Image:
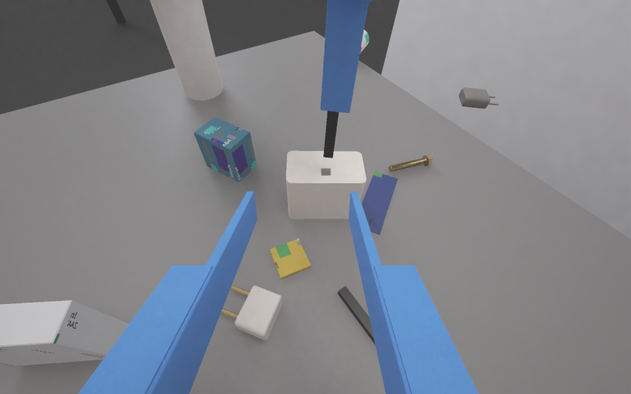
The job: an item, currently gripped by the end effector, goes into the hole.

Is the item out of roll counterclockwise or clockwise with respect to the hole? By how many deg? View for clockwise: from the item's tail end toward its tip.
Hard to tell from this view: somewhere between 29 deg clockwise and 8 deg counterclockwise. I'd look again from closer, or from another side.

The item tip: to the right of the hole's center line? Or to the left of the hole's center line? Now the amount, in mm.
right, 0.3 mm

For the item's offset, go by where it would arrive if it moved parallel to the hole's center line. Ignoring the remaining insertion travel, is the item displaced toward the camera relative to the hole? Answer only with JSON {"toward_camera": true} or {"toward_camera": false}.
{"toward_camera": true}
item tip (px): (328, 154)
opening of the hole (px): (326, 171)
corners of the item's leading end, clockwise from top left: (324, 150), (333, 151), (332, 158), (323, 157)
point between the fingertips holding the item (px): (335, 104)
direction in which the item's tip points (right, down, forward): [-0.04, 0.59, 0.81]
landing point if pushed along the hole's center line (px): (326, 174)
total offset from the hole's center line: 3.8 mm
